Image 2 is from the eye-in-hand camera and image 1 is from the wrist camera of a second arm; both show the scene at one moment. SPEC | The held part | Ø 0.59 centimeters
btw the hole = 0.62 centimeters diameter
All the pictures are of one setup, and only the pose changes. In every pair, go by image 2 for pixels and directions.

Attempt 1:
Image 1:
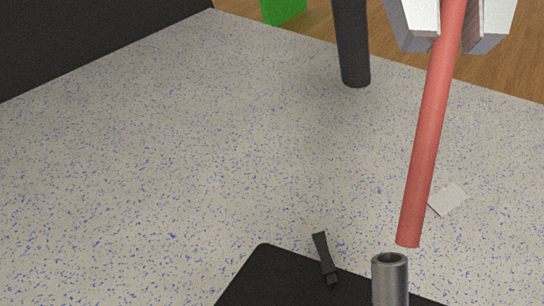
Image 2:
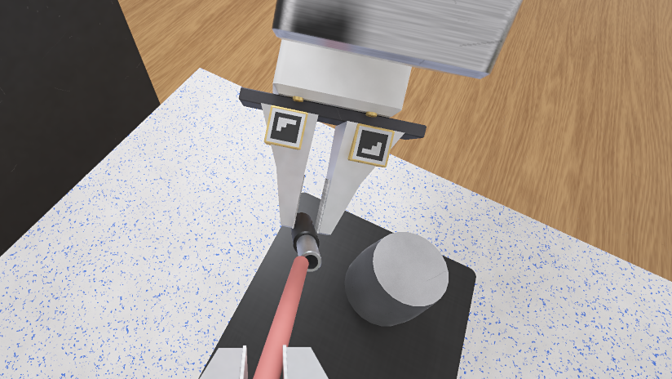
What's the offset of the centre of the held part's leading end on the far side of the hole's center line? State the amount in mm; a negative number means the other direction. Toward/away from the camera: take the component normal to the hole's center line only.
-2.2
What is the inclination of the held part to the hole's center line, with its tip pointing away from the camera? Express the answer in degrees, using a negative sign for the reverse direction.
-2
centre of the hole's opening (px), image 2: [310, 262]
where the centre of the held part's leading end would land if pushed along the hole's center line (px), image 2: [300, 258]
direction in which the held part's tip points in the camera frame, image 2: [0.24, -0.25, 0.94]

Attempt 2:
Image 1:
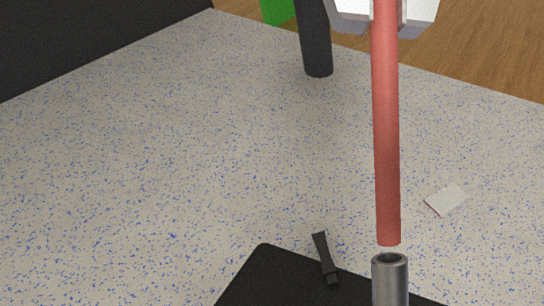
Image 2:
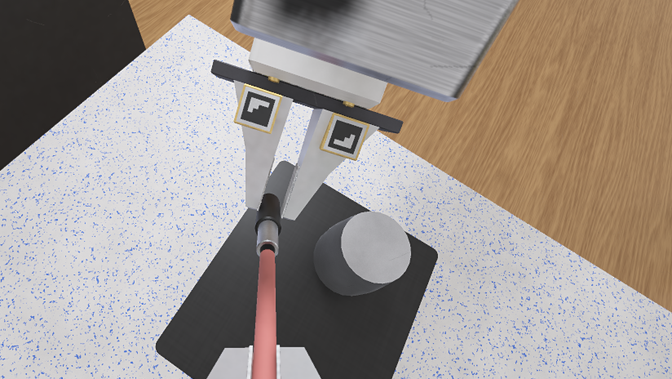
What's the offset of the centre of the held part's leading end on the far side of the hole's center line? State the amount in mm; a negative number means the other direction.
0.0
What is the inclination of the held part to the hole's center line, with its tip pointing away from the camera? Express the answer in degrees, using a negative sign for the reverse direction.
0
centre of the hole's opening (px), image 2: [267, 250]
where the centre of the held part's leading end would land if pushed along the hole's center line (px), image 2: [267, 250]
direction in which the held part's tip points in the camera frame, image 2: [0.00, -0.31, 0.95]

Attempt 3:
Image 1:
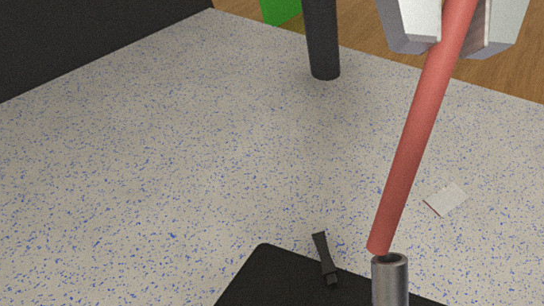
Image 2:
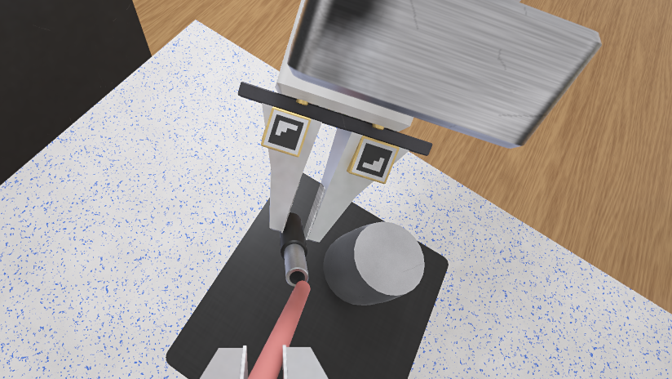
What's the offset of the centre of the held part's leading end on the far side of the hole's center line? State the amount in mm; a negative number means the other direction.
4.1
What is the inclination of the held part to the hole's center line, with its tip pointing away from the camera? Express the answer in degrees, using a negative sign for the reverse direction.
18
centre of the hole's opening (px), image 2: [297, 277]
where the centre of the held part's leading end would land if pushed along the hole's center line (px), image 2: [302, 285]
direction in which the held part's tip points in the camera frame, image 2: [0.26, -0.03, 0.97]

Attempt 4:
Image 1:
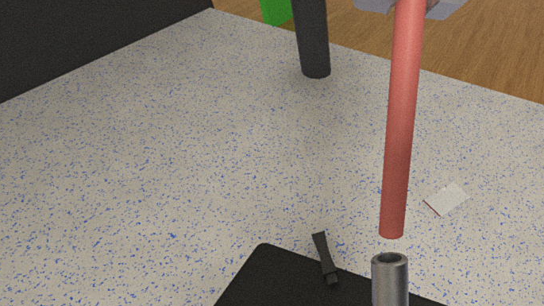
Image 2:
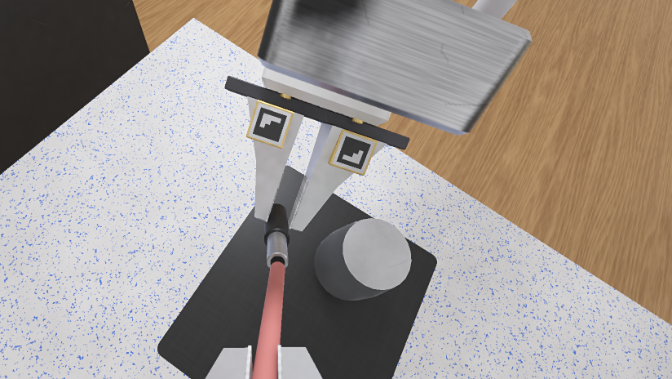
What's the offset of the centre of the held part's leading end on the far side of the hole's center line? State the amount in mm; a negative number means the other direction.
-1.4
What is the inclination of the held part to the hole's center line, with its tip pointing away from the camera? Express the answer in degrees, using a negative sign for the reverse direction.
7
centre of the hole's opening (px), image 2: [277, 262]
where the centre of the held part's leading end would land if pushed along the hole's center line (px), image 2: [277, 259]
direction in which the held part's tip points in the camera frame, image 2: [0.07, -0.19, 0.98]

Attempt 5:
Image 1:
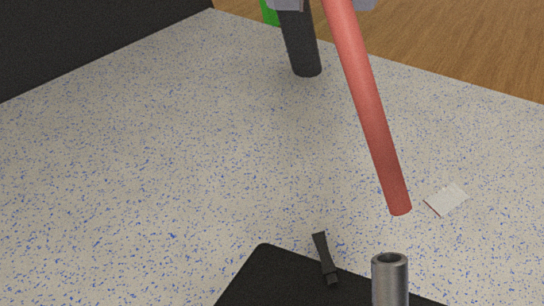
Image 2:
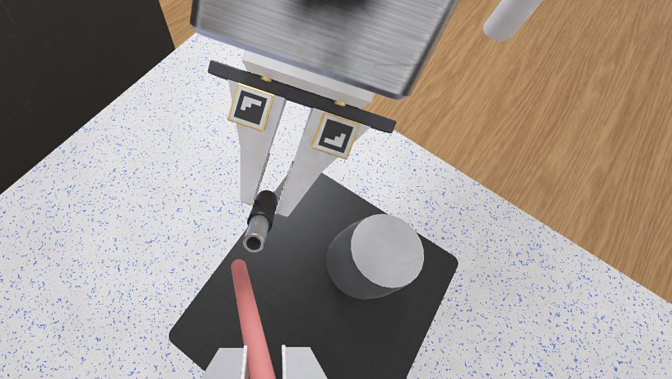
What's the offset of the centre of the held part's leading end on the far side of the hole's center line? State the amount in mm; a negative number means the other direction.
5.3
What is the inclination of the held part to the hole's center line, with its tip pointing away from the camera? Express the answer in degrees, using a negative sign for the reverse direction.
10
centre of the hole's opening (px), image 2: [253, 243]
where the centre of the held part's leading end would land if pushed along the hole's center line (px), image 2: [243, 251]
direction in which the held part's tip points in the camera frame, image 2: [-0.20, -0.22, 0.95]
